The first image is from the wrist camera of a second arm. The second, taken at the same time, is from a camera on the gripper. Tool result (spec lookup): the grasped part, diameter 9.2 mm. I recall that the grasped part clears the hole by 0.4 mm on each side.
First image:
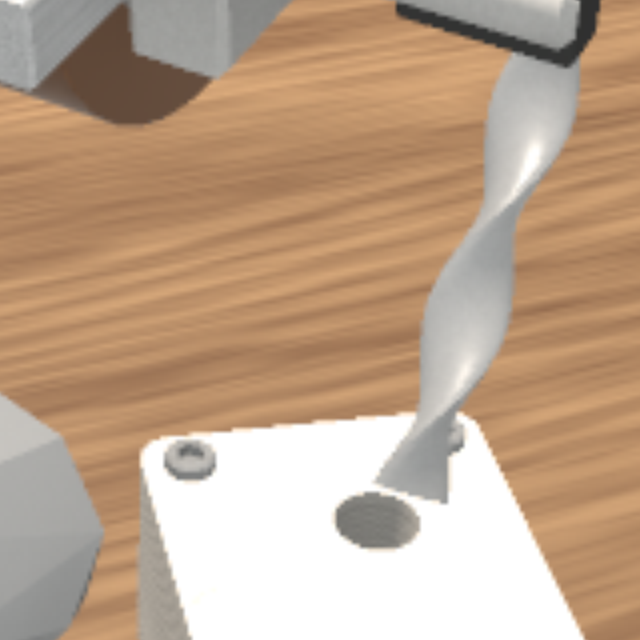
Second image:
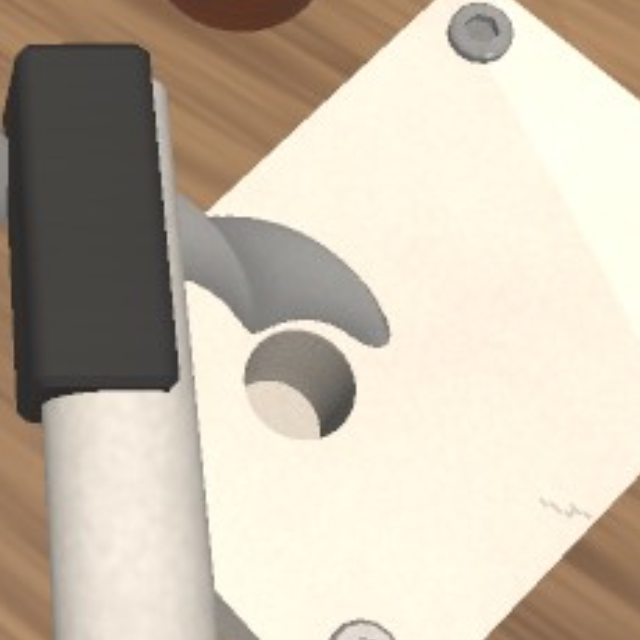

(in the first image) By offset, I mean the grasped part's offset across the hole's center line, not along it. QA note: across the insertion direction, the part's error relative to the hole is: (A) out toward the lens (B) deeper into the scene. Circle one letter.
A
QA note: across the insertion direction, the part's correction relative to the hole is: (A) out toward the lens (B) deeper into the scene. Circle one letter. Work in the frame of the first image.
B
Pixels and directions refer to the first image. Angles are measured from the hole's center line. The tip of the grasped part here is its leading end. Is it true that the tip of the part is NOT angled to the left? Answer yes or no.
no
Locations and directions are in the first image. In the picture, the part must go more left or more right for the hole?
More left
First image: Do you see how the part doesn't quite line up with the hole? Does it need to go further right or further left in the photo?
It needs to go further left.
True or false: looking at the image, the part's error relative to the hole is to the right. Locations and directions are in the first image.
True
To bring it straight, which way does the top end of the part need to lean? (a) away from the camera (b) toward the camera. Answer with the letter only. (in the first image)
b
